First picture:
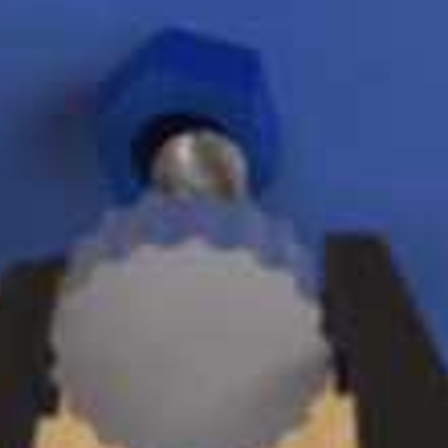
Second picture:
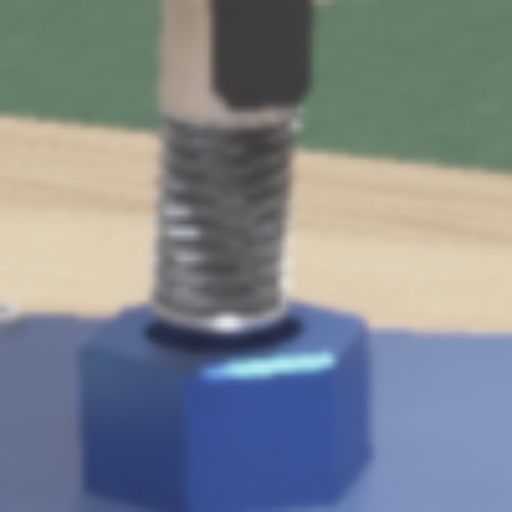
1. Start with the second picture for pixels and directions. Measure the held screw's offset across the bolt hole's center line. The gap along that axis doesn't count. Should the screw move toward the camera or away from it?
away

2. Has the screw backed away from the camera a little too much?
No

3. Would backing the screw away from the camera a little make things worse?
No

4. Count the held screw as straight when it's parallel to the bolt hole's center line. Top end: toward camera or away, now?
toward

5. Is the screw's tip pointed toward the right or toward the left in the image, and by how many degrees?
Toward the left, 5°

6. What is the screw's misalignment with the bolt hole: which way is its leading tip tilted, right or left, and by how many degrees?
Left, 5 degrees
